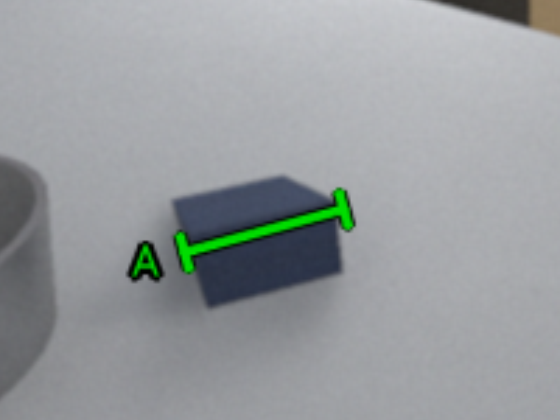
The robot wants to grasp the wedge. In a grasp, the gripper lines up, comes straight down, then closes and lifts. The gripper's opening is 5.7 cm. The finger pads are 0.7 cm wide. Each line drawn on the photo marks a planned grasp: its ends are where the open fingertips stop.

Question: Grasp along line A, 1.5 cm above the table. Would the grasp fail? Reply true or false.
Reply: false
